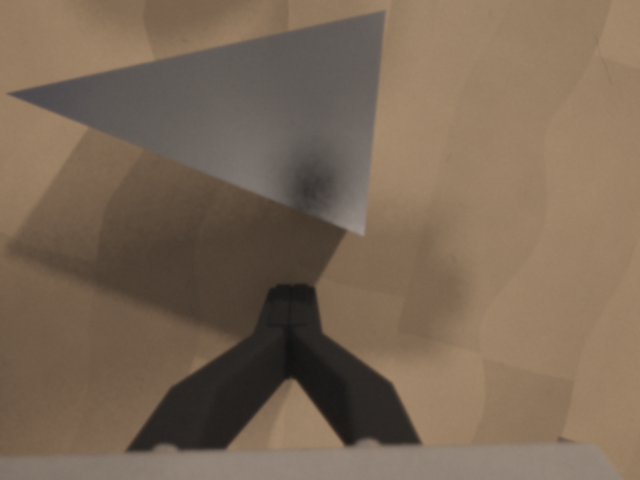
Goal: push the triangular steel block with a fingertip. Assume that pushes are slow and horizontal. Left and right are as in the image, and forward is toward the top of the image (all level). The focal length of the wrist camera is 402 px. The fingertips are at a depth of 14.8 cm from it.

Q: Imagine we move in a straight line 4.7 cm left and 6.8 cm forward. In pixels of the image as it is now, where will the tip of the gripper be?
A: (157, 119)

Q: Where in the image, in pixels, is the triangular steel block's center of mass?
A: (263, 128)

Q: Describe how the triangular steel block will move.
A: It slides, and turns clockwise by about 20° (seen from above).
